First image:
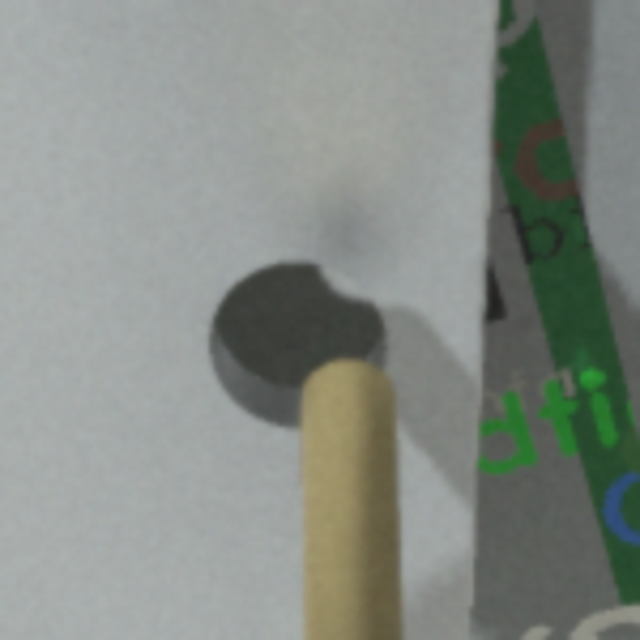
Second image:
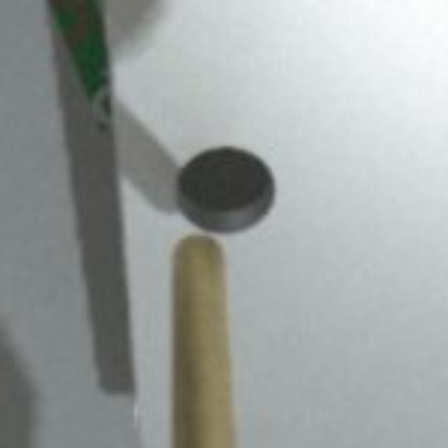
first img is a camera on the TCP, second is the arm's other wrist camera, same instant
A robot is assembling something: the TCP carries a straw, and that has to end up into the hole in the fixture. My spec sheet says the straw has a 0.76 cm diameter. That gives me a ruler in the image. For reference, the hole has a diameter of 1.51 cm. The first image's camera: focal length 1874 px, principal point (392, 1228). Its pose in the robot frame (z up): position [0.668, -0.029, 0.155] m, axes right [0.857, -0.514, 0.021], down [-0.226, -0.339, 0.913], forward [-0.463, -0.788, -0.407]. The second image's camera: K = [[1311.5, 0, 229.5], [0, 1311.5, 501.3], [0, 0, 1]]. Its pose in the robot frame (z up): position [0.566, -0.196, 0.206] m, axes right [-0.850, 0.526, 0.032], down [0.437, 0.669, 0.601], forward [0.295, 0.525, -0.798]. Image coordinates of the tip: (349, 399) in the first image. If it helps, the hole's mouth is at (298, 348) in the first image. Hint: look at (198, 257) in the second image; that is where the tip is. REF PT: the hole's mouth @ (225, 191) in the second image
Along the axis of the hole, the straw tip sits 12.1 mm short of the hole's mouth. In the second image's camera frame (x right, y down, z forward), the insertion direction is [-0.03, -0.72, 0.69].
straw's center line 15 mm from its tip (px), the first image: (351, 540)
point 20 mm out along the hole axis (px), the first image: (297, 496)
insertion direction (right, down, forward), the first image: [-0.02, -0.84, 0.54]
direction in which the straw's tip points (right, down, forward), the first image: [-0.02, -0.91, 0.42]
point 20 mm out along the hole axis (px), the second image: (229, 271)
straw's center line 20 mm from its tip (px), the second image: (200, 328)
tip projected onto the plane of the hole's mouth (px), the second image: (197, 210)
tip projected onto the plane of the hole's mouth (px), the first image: (347, 312)

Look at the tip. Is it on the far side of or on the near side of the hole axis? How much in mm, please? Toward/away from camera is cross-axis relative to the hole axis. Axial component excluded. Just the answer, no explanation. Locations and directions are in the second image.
3.0 mm to the far side

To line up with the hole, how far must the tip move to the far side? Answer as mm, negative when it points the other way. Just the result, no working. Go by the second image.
-3.0

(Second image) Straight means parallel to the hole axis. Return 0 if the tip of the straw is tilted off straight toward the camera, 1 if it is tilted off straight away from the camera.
1

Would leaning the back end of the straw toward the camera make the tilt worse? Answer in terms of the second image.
Yes

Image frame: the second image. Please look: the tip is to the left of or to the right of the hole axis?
left

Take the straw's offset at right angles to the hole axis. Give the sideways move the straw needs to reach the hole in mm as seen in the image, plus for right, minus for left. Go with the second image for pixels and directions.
+4.3 mm

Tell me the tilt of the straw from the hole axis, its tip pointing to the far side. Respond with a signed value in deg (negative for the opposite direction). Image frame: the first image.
-7.9

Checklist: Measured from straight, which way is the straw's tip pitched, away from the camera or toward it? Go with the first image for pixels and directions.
The tip is pitched 7.9° toward the camera.

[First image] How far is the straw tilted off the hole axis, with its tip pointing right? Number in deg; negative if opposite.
-0.2
